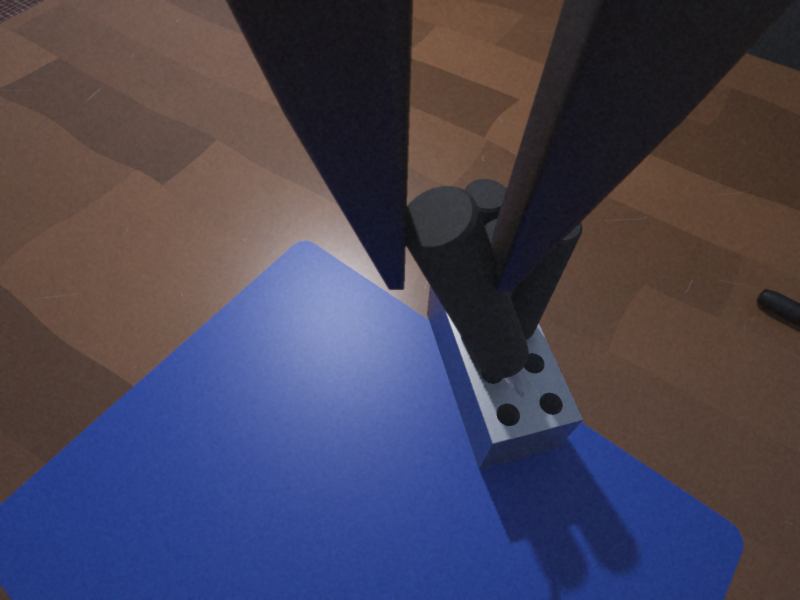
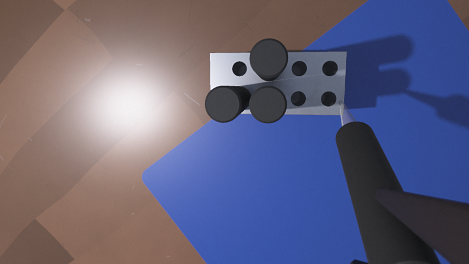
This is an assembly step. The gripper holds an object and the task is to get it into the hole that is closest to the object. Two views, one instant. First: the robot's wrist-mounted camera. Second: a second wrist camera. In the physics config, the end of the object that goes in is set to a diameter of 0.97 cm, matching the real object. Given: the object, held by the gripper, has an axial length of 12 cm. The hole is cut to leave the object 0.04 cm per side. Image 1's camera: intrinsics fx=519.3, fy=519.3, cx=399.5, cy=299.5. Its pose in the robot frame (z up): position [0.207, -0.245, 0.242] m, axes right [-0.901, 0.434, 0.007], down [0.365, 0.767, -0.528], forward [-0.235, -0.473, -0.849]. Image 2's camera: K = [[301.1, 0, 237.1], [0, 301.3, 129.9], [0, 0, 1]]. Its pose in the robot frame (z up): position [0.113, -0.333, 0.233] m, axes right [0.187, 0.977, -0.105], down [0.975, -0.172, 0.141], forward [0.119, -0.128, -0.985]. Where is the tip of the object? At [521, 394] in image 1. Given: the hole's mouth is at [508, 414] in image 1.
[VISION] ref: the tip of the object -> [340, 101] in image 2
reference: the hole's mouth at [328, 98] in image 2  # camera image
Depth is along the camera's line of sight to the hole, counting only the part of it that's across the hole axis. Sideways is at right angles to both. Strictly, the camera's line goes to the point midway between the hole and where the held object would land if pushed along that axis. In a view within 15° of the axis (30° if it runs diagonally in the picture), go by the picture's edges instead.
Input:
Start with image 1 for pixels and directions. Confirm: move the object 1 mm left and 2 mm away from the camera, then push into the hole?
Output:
Not yet. Tilt the object's tail end 16° right and 13° away from the camera, pivoting on its leading end. Then make that move, and push it straight in.
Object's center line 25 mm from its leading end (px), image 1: [511, 373]
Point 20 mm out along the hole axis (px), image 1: [517, 398]
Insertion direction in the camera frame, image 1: [-0.01, 0.53, 0.85]
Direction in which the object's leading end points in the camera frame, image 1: [0.34, 0.46, 0.82]
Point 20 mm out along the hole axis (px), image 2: [334, 100]
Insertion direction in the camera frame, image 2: [0.10, -0.14, 0.98]
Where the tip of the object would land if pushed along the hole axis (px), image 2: [331, 99]
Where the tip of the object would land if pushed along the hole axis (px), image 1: [508, 418]
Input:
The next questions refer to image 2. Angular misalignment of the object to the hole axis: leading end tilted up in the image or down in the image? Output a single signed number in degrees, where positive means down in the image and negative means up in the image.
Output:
-20
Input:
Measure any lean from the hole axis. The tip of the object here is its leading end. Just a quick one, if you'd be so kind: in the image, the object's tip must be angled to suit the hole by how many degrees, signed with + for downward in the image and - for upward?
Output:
+20°
